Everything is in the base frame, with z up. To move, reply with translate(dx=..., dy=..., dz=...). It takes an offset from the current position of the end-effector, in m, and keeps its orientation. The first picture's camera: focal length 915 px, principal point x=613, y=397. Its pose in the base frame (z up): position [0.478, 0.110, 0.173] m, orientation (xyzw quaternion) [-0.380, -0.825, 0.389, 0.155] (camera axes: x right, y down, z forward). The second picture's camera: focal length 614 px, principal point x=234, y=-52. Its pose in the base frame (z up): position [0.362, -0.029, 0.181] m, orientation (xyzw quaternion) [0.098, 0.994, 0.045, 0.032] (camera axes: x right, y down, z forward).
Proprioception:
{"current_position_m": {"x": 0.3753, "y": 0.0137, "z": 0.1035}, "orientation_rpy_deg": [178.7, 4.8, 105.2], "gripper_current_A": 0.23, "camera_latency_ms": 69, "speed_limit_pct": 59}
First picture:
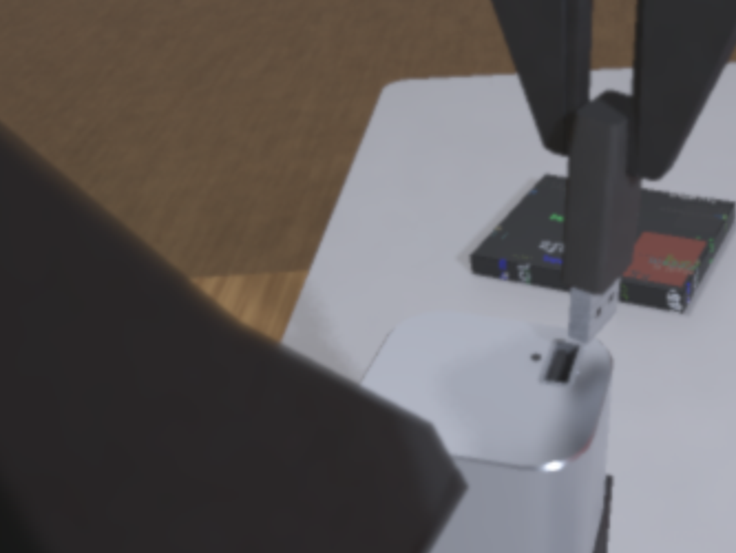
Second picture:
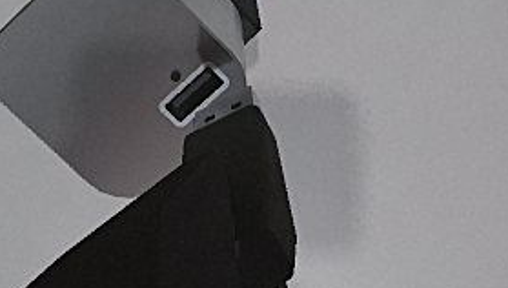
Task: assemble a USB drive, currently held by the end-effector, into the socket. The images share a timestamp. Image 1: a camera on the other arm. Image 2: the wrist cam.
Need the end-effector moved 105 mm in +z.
translate(dx=0.0000, dy=0.0000, dz=0.1050)
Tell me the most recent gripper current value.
0.23 A
